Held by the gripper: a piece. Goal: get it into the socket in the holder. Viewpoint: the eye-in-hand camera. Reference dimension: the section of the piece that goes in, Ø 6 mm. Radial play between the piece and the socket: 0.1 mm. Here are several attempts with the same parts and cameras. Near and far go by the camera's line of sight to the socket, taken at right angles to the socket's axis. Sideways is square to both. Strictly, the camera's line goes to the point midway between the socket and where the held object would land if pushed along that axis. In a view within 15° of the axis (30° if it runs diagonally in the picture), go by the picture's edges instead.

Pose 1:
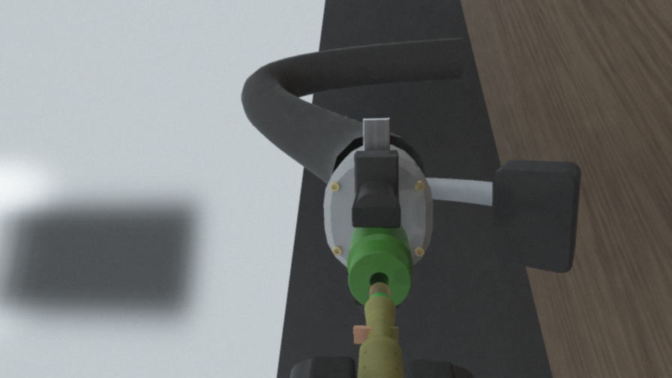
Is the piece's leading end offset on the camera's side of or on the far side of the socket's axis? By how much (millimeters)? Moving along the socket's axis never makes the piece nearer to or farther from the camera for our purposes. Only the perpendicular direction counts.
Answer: camera's side, 1 mm

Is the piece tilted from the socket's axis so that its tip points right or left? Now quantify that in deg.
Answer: left, 0.4°

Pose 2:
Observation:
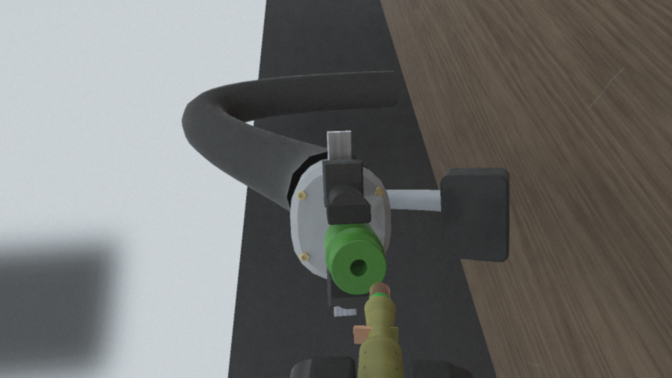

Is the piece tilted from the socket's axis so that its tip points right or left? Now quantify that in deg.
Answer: right, 11.9°

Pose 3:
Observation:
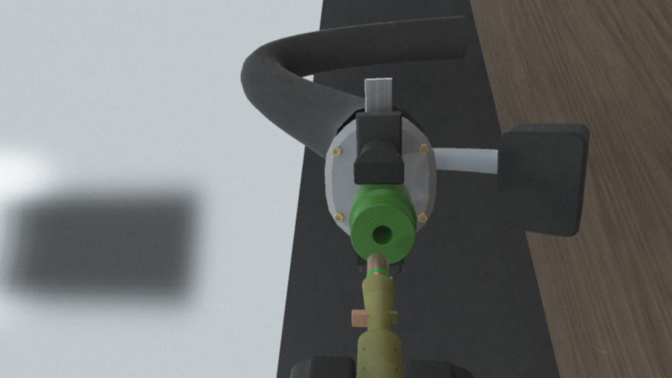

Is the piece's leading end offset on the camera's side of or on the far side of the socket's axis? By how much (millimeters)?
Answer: far side, 4 mm

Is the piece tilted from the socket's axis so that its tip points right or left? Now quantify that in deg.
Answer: left, 1.4°

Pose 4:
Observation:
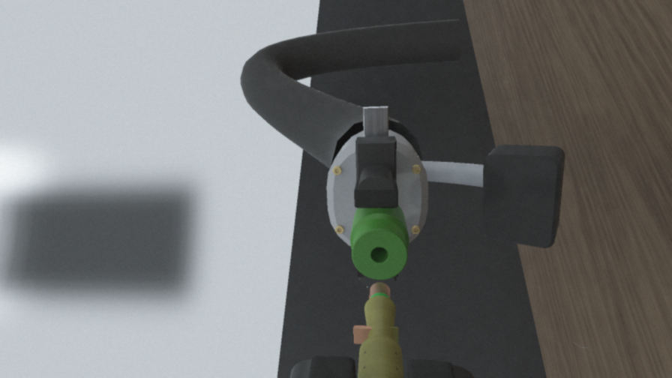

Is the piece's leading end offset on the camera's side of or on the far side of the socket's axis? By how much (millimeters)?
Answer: 0 mm

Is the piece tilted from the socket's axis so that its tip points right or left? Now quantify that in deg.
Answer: 0.0°

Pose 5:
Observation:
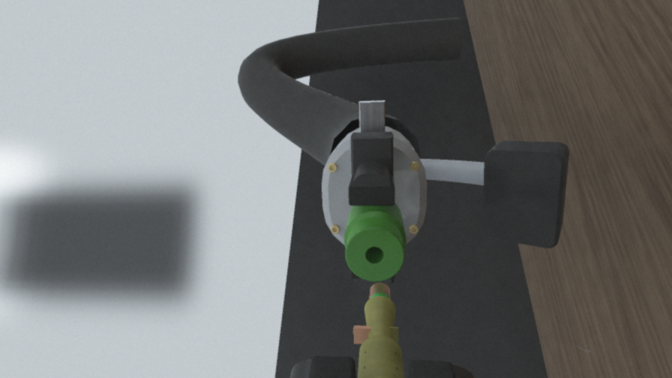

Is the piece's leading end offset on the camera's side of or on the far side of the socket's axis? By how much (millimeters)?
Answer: far side, 3 mm

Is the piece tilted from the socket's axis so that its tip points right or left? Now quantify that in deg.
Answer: 0.0°
